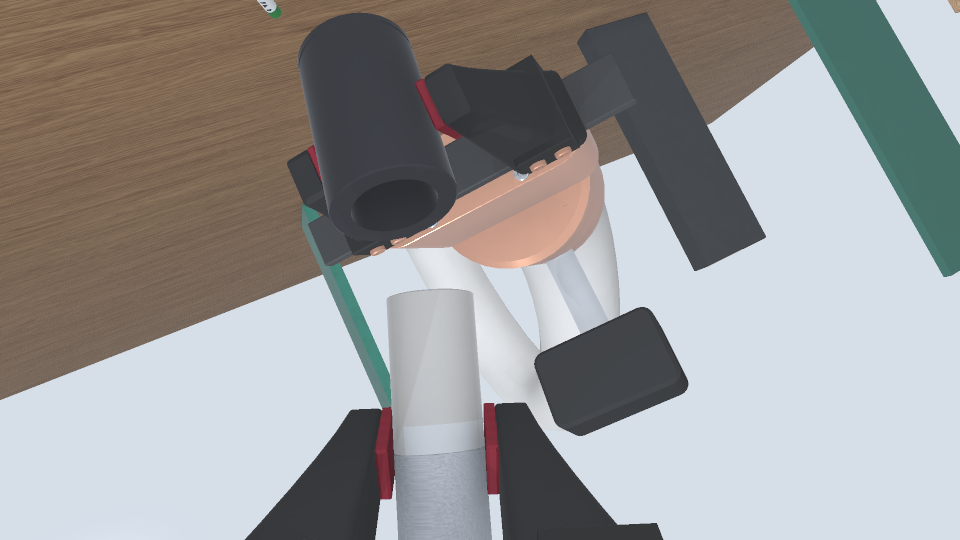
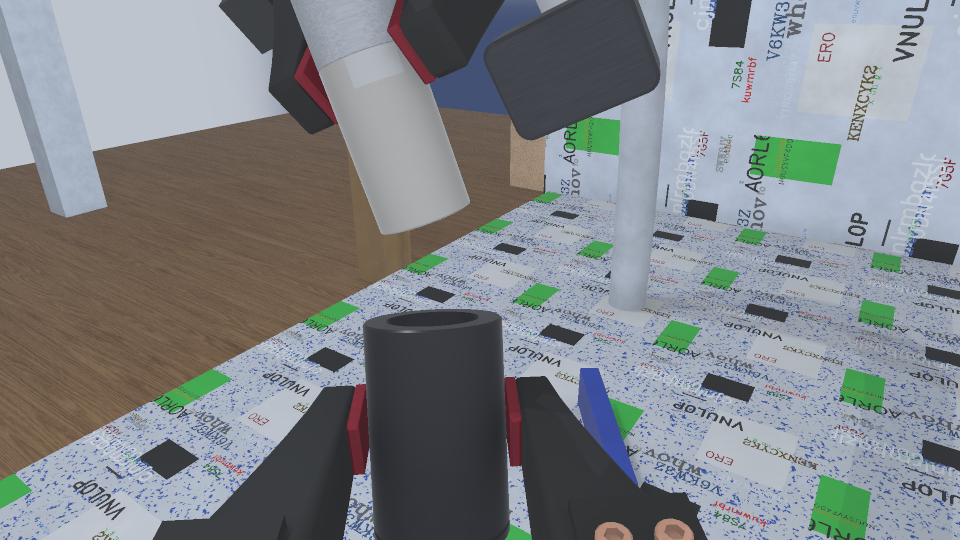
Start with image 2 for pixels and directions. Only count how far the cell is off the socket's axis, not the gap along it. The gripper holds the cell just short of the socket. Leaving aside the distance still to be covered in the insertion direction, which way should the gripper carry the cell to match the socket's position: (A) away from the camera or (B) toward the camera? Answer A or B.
A

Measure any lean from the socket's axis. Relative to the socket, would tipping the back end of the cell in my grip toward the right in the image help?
Yes

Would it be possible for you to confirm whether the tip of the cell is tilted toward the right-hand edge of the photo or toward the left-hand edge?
It is tilted toward the right-hand edge.

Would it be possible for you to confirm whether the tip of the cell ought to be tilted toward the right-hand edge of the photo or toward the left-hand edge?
It ought to be tilted toward the left-hand edge.

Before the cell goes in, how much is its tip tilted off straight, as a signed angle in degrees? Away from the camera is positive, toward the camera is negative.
+8°

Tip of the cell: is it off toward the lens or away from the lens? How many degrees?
Away from the lens, 8°
